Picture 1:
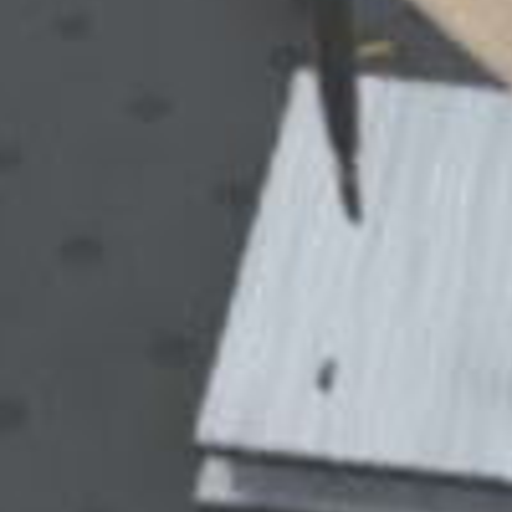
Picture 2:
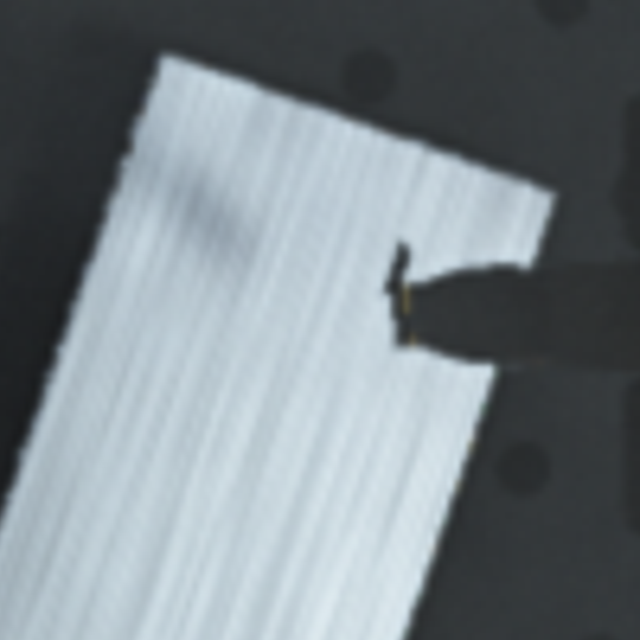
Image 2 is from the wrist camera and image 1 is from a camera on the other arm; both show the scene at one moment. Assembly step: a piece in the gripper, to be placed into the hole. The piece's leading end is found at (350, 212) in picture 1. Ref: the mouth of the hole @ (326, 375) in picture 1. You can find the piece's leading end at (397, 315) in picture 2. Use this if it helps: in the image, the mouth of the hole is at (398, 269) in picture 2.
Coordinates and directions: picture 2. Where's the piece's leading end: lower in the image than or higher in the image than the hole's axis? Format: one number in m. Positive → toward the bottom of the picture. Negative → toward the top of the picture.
0.004
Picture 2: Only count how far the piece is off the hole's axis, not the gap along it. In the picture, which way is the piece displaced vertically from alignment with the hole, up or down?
Down
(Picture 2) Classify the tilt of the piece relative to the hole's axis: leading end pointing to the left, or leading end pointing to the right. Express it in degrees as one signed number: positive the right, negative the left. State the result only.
-6
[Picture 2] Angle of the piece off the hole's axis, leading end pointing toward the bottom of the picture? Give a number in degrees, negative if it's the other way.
1
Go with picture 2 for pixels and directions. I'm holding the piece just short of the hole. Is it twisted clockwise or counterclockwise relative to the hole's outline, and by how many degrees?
Counterclockwise, 23 degrees.
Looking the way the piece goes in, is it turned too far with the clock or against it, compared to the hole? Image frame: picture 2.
Against it
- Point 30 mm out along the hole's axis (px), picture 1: (328, 160)
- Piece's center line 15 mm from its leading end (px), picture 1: (338, 101)
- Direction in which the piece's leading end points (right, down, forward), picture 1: [0.06, 0.63, 0.77]
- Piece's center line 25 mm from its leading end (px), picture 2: (479, 315)
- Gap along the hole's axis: 0.020 m
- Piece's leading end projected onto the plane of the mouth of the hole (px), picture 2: (366, 311)
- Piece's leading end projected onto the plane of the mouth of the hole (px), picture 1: (347, 348)
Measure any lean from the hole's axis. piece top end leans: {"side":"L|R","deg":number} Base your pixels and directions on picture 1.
{"side":"L","deg":6}
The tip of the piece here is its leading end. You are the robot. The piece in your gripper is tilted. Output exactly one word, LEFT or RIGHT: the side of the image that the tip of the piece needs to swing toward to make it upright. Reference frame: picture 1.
LEFT
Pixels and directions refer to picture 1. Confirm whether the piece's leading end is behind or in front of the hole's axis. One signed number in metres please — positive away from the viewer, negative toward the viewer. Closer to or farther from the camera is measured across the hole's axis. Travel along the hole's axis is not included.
0.005
